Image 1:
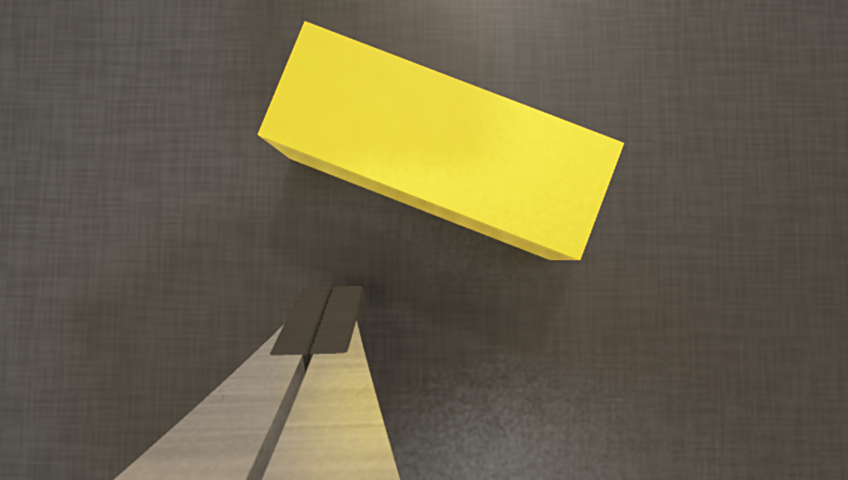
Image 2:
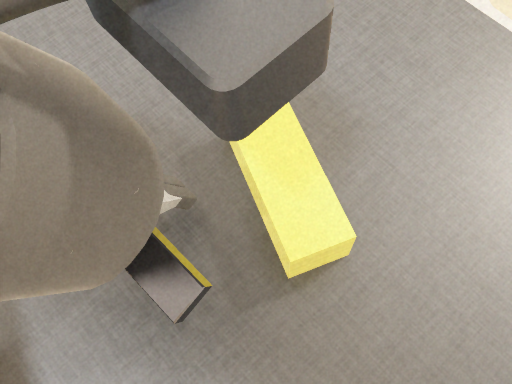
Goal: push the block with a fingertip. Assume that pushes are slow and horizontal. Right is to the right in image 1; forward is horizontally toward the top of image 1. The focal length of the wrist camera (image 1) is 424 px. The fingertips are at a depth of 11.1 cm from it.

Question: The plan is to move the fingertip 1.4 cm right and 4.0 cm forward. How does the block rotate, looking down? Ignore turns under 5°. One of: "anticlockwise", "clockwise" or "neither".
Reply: clockwise

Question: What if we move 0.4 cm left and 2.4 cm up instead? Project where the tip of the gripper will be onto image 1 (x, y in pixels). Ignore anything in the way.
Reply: (286, 308)

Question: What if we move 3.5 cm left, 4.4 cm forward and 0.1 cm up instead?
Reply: (203, 129)

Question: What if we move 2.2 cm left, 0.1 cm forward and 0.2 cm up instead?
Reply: (247, 293)
